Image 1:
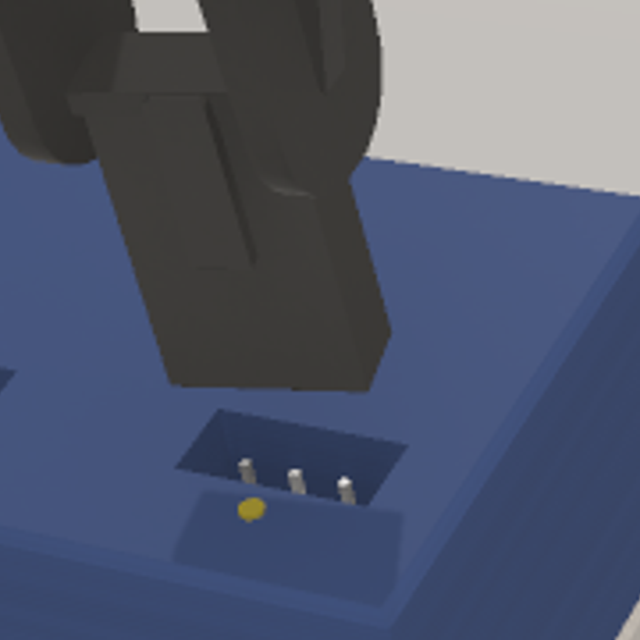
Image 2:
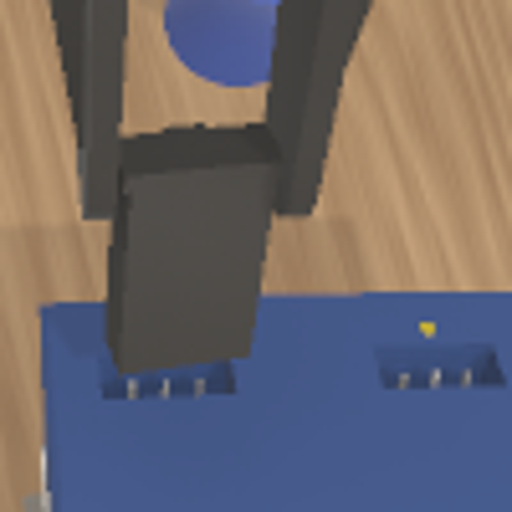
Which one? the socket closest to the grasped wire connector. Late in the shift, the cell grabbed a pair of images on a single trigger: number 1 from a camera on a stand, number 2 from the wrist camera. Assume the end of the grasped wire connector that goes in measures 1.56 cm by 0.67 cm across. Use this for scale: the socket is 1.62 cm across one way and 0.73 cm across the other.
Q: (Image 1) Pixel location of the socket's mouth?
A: (290, 456)

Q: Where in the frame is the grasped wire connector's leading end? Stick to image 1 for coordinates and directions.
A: (281, 362)

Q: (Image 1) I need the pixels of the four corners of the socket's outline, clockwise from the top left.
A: (218, 408), (409, 444), (366, 507), (174, 468)

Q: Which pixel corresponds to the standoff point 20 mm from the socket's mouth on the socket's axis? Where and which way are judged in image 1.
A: (241, 242)

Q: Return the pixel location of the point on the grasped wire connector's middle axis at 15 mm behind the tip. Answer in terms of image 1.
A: (234, 205)

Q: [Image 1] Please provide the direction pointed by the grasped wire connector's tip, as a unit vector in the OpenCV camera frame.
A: [0.28, 0.81, 0.51]

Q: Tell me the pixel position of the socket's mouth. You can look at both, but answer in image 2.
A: (166, 374)

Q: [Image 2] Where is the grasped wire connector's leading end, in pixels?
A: (176, 348)

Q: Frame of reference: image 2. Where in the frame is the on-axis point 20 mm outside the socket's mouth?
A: (175, 251)

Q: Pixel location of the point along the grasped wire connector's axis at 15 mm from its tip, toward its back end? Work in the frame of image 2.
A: (187, 247)

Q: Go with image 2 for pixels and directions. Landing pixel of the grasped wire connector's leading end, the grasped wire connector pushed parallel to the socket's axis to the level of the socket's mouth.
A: (173, 388)

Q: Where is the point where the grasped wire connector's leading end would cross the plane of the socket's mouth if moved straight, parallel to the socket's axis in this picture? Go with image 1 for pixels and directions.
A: (298, 435)

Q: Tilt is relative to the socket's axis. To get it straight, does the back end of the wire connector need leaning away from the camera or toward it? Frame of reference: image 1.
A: Away from the camera

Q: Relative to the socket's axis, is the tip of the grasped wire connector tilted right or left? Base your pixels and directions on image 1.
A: right

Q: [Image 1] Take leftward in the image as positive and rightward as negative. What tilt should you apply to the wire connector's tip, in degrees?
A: 3°

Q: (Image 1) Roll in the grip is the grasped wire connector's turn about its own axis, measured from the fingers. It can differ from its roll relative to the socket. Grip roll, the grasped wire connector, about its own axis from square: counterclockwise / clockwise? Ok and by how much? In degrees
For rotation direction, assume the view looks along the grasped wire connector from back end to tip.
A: 10° counterclockwise

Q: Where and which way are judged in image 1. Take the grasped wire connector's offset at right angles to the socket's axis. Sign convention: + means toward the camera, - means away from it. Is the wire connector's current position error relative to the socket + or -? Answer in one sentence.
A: The error is -.

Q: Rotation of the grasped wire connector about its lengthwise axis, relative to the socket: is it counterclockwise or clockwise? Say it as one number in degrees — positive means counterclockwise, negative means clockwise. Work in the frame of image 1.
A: +10

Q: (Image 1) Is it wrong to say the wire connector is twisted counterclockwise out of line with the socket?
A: No

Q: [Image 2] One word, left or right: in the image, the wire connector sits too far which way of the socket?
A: right

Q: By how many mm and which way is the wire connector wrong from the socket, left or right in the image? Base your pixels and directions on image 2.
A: 0.9 mm right
